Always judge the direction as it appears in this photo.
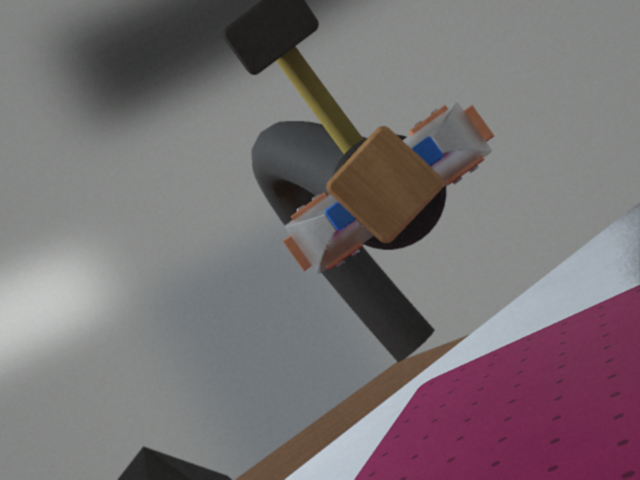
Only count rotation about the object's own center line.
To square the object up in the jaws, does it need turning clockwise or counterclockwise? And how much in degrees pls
Clockwise, 11 degrees
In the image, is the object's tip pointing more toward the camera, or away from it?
Toward
